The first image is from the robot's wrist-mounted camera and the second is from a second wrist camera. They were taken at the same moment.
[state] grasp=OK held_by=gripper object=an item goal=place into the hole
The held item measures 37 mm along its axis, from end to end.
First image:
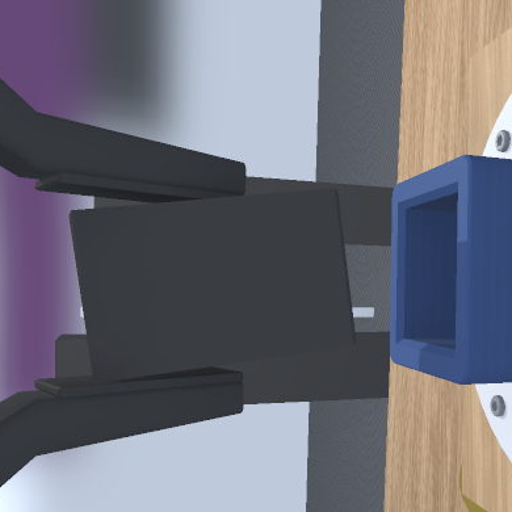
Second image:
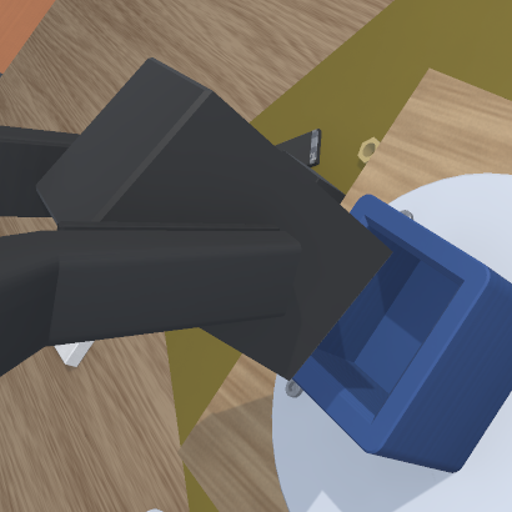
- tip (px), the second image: (307, 285)
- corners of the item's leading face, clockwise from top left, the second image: (320, 207), (390, 255), (292, 377), (234, 312)
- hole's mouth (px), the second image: (367, 312)
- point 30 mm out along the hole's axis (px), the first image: (249, 267)
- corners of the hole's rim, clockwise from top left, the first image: (400, 208), (454, 190), (451, 350), (397, 338)
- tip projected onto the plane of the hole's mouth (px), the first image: (423, 271)
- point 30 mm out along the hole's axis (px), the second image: (240, 251)
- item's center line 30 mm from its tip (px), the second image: (158, 174)
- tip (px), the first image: (338, 268)

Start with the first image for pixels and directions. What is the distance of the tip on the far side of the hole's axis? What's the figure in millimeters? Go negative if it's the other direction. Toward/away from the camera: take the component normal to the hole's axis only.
-0.2
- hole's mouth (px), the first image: (423, 272)
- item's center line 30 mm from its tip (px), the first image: (148, 290)

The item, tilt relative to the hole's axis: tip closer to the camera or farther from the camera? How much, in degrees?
closer, 7 degrees

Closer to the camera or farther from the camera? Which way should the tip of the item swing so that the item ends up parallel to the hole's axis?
farther
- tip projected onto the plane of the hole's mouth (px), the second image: (367, 313)
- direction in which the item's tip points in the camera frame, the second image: [0.53, 0.52, 0.66]
